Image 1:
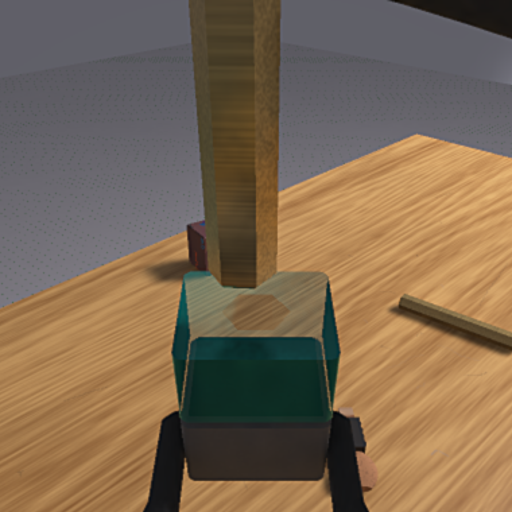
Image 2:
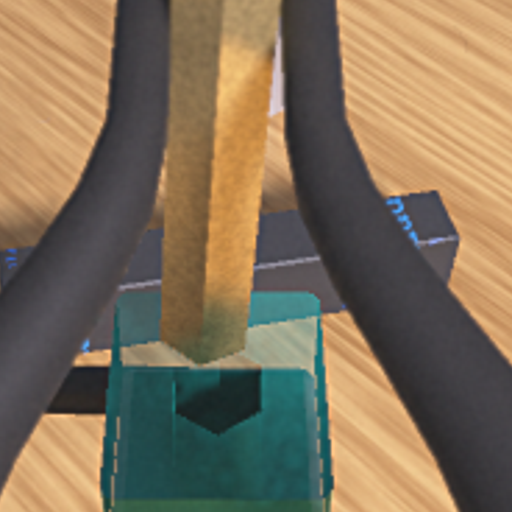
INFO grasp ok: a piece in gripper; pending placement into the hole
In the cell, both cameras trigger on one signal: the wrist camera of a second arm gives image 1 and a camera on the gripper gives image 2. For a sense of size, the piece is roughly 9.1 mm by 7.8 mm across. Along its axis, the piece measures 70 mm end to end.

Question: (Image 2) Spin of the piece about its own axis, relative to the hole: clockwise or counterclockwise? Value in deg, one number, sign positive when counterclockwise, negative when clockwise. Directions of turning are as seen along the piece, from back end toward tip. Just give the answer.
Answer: -5
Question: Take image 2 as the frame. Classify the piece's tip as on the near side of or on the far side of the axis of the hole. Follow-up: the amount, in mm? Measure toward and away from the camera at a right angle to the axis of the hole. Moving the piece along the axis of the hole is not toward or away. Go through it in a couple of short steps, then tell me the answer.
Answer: Image 2: tip at [204, 328], hole at [217, 387]
Image 1: tip at [242, 275], hole at [256, 311]
Let g be the gap along the axis, d the offset away from image 2's camera, and s the offset to the right in image 2
s ≈ -1.1 mm
In image 2 it looks 5.2 mm out along the axis: 0.55 g + 0.83 d + 0.01 s = 5.2
In image 1 it looks 4.8 mm out along the axis: 0.81 g - 0.01 d + 0.59 s = 4.8
Solving: g = 6.7 mm, d = 1.8 mm
So: far side, 1.8 mm
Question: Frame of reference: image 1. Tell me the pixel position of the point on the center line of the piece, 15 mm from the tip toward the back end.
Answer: [239, 158]
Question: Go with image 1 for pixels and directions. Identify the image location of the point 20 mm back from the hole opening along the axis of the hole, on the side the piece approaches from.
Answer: [256, 171]
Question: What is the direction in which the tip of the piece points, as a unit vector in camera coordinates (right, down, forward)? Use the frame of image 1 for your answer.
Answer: [0.01, 0.74, 0.67]
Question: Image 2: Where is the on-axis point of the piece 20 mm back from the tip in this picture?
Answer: [215, 177]
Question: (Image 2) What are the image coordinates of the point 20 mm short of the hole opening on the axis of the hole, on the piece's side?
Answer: [216, 249]
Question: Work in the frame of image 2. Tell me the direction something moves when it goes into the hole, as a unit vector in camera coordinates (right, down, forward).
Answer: [0.00, 0.81, 0.59]
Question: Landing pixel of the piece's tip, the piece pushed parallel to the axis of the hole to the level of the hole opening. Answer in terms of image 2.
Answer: [205, 371]
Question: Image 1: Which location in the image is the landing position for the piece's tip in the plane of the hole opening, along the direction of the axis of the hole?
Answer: [243, 316]
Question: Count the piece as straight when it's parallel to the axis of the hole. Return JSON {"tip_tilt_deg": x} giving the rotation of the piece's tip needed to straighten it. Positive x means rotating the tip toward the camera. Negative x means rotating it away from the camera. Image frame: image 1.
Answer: {"tip_tilt_deg": -3}
